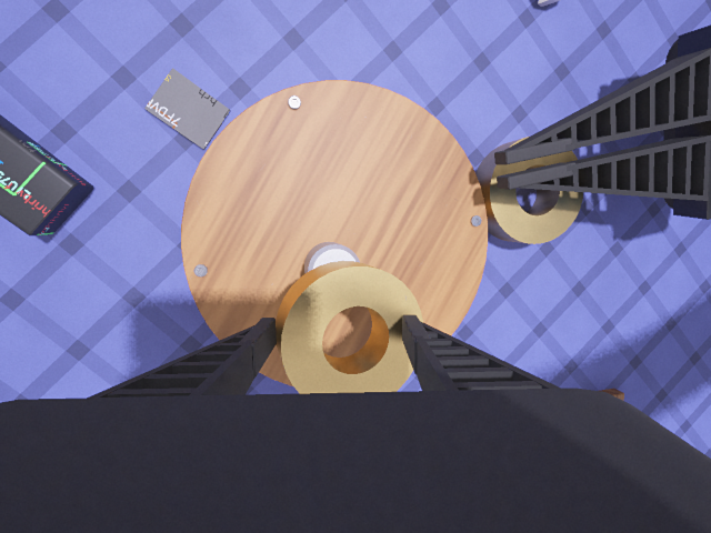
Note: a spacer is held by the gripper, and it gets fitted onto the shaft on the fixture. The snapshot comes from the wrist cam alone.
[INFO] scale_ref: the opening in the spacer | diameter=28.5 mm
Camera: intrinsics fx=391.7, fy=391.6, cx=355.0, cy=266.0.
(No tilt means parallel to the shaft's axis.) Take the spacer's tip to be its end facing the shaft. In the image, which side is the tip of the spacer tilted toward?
Left
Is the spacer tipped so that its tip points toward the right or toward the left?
Its tip points toward the left.
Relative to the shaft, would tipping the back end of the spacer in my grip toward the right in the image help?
No
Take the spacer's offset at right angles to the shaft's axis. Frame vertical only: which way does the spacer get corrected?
Toward the top
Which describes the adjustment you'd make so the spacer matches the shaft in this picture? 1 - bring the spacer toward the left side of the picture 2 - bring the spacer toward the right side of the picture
1
